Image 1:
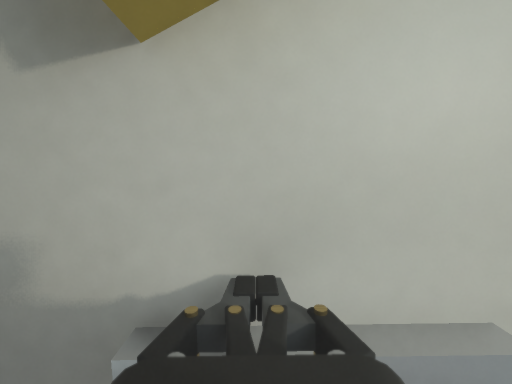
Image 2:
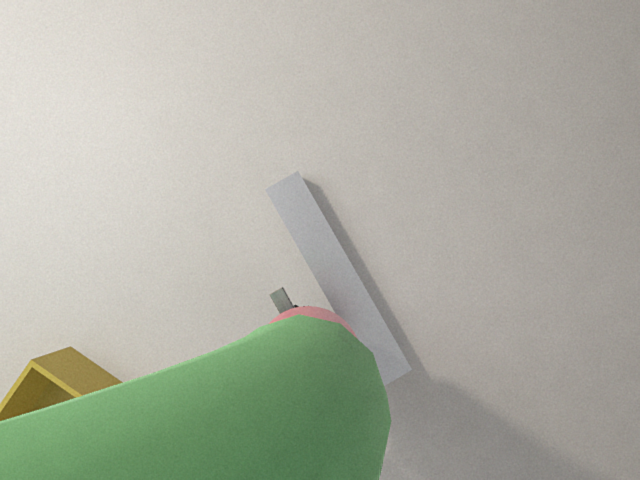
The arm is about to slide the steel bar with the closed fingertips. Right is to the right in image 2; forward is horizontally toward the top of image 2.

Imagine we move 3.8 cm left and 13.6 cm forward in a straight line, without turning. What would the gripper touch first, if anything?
The steel bar
